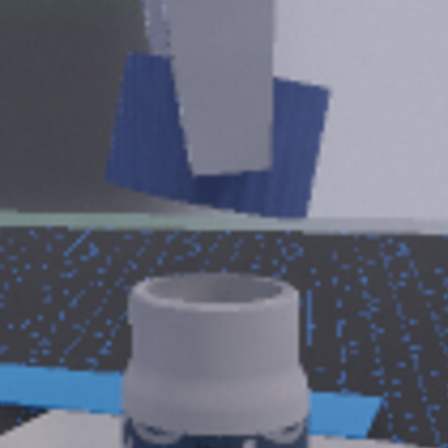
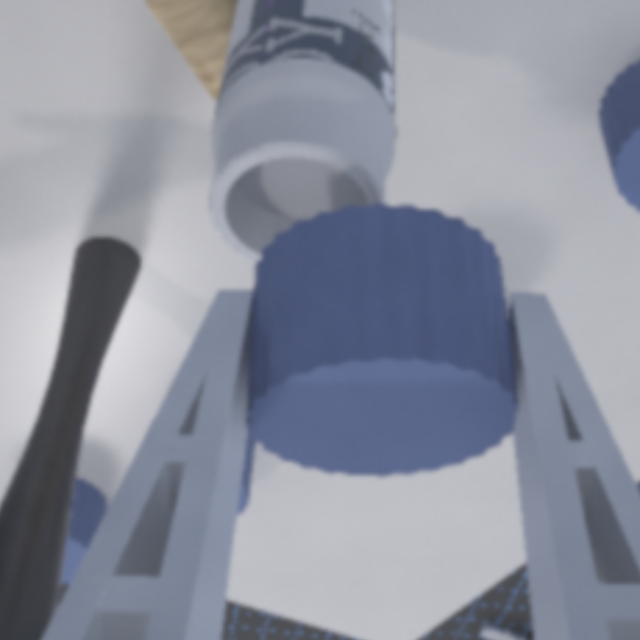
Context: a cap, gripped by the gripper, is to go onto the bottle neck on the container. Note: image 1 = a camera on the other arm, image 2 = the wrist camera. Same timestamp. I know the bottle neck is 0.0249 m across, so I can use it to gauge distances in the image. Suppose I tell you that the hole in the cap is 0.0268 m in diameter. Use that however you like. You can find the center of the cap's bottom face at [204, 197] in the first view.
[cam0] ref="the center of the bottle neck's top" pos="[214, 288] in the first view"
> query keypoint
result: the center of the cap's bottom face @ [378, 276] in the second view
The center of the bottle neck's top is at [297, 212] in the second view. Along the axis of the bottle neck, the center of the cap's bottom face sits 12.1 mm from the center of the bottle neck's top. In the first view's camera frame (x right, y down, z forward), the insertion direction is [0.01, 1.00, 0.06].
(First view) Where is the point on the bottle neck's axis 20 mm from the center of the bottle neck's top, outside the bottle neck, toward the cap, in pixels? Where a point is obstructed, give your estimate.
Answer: [213, 156]
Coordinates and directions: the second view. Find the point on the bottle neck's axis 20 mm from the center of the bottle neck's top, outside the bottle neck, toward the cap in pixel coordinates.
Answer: [286, 321]
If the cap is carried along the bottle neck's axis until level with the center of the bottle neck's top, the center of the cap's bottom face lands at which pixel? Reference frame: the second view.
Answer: [378, 213]
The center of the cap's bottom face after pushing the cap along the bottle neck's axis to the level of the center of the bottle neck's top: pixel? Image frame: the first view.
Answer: [205, 273]
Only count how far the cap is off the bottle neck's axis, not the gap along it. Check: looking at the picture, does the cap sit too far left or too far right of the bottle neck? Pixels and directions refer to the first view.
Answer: Too far left
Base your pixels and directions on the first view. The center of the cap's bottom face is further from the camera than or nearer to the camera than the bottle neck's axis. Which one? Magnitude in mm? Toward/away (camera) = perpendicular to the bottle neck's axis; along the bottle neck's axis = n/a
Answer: Further, 11.4 mm
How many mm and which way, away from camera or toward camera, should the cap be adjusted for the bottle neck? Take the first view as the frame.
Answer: 11.4 mm toward the camera.
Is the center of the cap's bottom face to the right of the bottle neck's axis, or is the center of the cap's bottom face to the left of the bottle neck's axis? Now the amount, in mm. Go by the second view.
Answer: Right, 11.4 mm
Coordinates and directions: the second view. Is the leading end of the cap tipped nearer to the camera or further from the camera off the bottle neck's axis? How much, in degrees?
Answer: Nearer, 11°
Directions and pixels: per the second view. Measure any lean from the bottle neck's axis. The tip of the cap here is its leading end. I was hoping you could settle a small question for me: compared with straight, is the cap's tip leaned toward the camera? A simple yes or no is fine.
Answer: Yes
